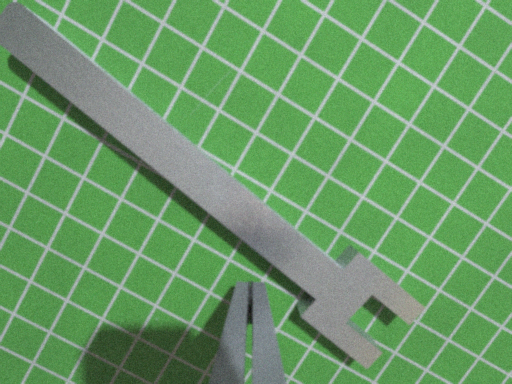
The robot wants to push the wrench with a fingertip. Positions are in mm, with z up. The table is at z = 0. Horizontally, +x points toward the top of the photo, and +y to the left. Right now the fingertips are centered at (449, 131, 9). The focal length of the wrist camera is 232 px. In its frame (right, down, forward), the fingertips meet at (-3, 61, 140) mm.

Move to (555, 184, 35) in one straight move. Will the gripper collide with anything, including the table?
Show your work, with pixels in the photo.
Path of the gripper's tip: (250, 293) to (128, 97)
Height above the table: 9 mm to 35 mm
Nothing is in the way.
Answer: No

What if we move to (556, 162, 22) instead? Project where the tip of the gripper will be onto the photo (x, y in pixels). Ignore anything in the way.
(186, 104)

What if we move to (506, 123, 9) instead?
(264, 199)

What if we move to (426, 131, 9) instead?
(250, 328)

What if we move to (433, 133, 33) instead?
(244, 349)

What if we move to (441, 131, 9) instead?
(250, 305)
